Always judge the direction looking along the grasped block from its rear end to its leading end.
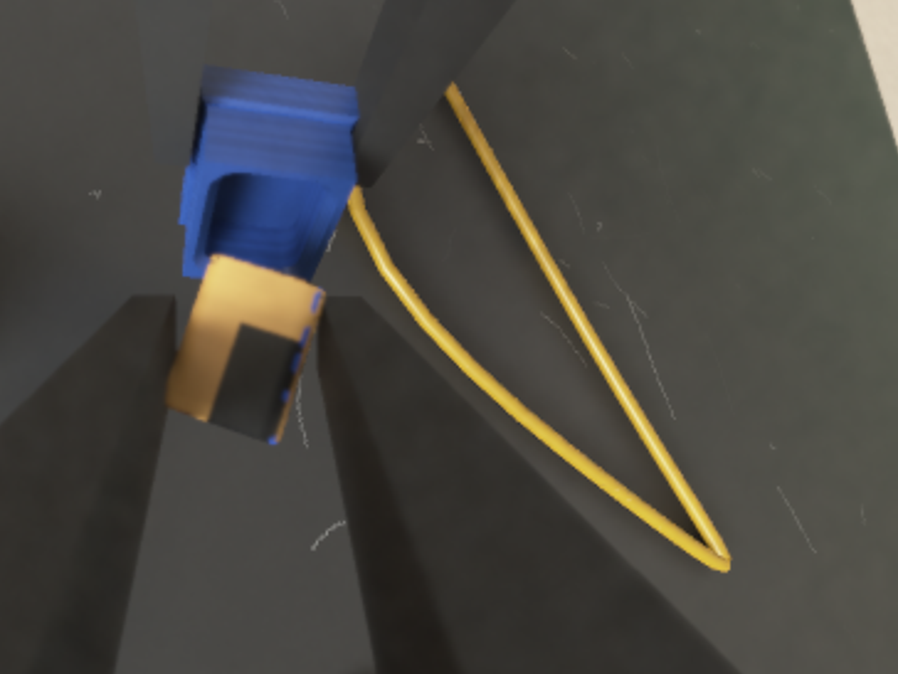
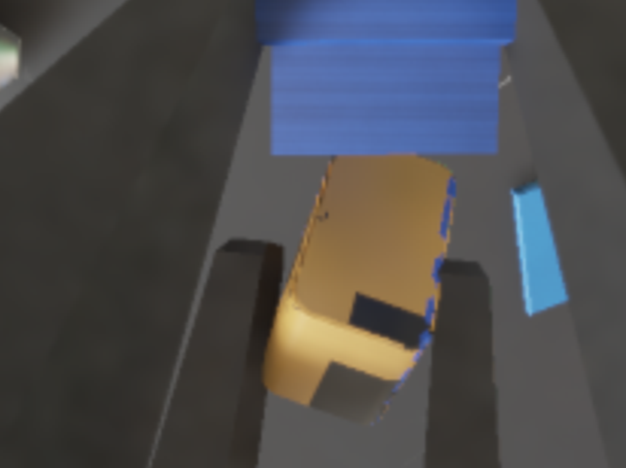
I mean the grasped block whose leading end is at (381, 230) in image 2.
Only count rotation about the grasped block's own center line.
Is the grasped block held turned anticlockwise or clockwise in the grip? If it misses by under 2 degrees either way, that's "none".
Anticlockwise
